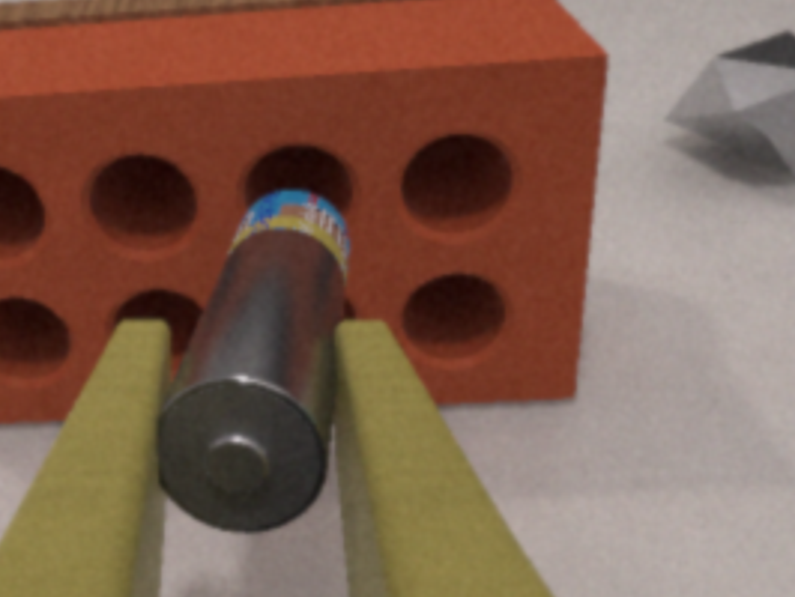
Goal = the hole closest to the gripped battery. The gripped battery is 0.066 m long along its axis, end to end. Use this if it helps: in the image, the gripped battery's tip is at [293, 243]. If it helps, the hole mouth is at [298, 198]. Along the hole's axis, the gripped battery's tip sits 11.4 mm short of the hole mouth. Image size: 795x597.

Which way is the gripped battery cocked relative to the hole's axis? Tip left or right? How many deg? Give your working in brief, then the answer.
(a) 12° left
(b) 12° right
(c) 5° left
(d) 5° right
Tip at [293, 243]
50 mm back along its center line: [255, 389]
If it were straight, that would be at [298, 447]
The difference has a component of 39.8 px left
At about 8.57 px/mm, that's 39.8 / 8.57 = 4.6 mm
Its rear end leans asin(4.6 / 50) = 5° that way, so its tip points right
So: d
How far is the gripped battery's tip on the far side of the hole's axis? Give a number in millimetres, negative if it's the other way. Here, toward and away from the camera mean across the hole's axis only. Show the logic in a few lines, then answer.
Tip at [293, 243], hole at [298, 198]
Gap along the axis ≈ 11.4 mm
Pushed straight in, it lands at [292, 211]
Its miss has a component of 13.7 px farther from the camera
Scale that way ≈ 5.17 px/mm
Offset = 13.7 / 5.17 = 2.6 mm
So: 2.6
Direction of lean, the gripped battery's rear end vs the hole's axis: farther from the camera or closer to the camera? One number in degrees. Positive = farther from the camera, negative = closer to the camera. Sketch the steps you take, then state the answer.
If it were straight, the gripped battery would be seen about 29° from end-on
It's seen about 20° from end-on
Its rear end leans 29 - 20 = 9° closer to the camera, so its tip points farther from the camera
So: -9
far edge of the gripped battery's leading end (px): [294, 295]
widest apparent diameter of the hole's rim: 110 px
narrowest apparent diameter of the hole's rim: 98 px
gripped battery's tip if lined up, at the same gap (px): [299, 229]
